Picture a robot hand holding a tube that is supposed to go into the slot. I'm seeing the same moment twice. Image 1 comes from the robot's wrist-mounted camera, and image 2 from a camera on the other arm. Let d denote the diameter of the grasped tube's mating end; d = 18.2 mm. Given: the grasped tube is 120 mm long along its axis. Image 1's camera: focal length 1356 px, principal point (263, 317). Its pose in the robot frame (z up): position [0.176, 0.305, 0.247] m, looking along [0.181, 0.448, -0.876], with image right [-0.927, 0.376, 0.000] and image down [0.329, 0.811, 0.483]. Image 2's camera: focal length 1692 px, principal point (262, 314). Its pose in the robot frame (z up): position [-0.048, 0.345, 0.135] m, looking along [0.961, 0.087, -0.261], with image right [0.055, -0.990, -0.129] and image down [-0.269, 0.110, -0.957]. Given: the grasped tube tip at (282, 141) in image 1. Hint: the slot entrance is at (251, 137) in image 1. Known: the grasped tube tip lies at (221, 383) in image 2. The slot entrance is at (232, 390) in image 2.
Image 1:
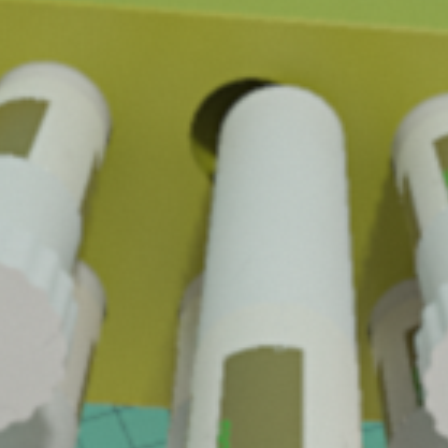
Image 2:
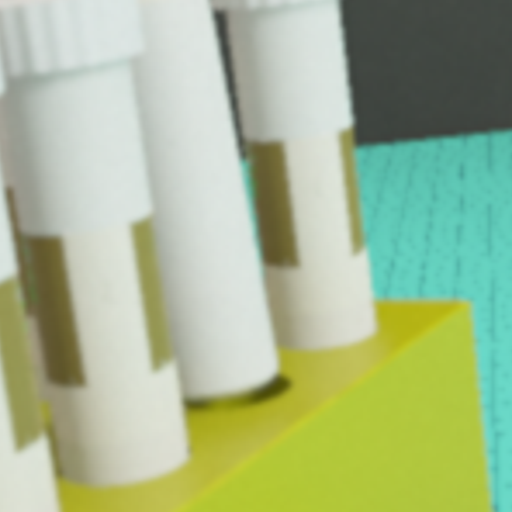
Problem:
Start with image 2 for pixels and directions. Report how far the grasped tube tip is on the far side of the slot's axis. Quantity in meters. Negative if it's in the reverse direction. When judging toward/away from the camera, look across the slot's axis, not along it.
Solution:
-0.0042

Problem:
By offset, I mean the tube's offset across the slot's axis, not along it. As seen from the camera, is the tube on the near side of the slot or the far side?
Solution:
near
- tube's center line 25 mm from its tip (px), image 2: (190, 227)
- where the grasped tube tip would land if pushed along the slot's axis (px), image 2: (223, 400)

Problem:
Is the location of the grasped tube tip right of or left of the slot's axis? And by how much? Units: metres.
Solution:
0.0017 m left

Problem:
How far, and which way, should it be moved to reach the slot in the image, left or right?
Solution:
1.7 mm right
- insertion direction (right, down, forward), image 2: [0.13, 0.96, 0.26]

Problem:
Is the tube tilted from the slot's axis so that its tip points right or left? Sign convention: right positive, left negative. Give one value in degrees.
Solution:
3
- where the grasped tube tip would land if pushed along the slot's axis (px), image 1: (281, 134)
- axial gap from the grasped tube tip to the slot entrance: 0.0027 m
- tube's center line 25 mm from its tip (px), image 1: (279, 222)

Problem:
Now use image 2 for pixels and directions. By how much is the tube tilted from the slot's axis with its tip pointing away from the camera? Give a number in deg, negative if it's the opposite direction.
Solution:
-3

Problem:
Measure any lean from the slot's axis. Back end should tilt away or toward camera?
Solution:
toward

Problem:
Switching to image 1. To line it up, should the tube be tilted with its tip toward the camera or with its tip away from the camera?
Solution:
Tilt it 4° with its tip away from the camera.

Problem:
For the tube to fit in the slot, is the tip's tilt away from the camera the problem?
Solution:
No
